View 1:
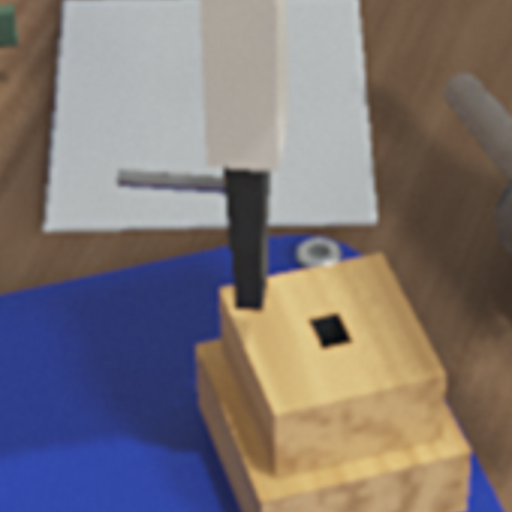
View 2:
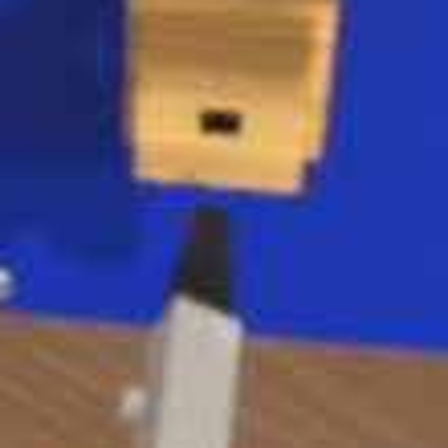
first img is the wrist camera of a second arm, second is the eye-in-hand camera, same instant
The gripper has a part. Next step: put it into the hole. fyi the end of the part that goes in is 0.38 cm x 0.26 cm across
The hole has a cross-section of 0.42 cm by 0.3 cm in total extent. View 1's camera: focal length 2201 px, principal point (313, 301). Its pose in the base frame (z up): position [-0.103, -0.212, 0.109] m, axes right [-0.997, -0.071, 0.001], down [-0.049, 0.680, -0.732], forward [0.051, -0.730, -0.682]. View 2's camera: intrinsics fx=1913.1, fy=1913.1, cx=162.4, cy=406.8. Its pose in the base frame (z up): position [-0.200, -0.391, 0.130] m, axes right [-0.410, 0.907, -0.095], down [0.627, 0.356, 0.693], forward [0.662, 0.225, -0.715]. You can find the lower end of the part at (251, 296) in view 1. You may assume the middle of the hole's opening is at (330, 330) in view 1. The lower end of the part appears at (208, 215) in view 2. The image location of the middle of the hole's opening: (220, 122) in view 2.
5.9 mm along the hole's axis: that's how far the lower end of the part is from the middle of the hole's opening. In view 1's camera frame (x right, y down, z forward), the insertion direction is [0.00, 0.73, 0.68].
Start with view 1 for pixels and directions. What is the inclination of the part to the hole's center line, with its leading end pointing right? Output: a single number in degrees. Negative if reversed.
0
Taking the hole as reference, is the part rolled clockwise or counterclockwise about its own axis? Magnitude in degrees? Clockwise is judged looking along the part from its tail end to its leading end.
24° clockwise
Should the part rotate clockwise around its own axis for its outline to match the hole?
No
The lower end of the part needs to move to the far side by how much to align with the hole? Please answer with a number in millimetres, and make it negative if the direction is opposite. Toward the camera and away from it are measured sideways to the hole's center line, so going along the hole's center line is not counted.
1.8
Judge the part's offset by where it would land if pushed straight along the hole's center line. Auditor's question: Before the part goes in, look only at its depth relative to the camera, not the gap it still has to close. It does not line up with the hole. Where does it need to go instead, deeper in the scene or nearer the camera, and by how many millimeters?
Deeper in the scene, 1.8 mm
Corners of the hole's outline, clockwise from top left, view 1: (307, 319), (338, 312), (353, 342), (322, 349)
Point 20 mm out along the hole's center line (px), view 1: (332, 156)
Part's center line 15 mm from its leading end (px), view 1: (248, 162)
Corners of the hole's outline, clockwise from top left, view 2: (200, 108), (242, 112), (240, 136), (199, 133)
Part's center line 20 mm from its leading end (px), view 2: (192, 350)
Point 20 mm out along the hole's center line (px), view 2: (204, 250)
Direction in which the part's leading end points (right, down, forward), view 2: [0.09, -0.69, 0.71]
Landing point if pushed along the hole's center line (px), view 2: (213, 179)
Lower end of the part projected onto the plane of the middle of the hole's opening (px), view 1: (252, 345)
